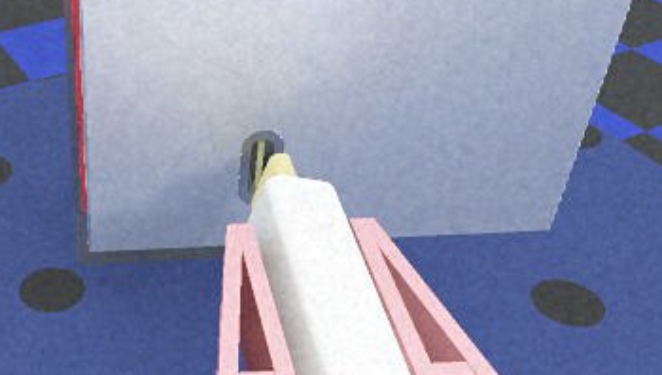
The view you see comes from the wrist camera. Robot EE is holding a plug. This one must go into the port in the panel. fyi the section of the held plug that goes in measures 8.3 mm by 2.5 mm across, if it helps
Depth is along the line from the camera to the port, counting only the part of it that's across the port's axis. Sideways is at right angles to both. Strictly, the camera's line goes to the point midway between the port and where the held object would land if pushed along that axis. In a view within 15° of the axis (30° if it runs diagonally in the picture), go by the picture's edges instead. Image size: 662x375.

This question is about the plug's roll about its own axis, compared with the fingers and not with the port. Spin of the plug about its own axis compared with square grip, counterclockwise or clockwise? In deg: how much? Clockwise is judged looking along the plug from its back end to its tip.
15 degrees clockwise

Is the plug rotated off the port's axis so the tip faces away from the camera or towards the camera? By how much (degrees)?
1 degree towards

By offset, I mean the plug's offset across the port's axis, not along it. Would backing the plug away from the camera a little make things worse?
No

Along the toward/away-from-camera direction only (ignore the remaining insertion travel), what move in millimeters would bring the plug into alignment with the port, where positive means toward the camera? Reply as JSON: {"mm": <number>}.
{"mm": -1.7}

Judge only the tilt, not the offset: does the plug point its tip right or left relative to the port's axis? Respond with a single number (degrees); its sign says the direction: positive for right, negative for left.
0

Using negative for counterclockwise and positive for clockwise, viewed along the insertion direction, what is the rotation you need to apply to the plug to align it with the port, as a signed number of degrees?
-15°

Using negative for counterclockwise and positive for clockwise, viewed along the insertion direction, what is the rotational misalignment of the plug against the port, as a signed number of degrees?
+15°

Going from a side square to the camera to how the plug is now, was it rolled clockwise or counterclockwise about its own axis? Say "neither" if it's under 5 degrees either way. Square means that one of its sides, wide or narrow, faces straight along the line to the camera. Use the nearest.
Clockwise

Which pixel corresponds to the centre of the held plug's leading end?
(269, 181)

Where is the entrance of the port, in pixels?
(260, 168)

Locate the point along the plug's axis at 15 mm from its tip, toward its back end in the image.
(298, 270)

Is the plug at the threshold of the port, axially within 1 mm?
No

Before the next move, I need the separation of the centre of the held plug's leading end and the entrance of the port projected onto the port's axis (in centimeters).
0.51

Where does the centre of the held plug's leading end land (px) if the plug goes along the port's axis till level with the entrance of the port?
(261, 156)

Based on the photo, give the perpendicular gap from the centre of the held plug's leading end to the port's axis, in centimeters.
0.18
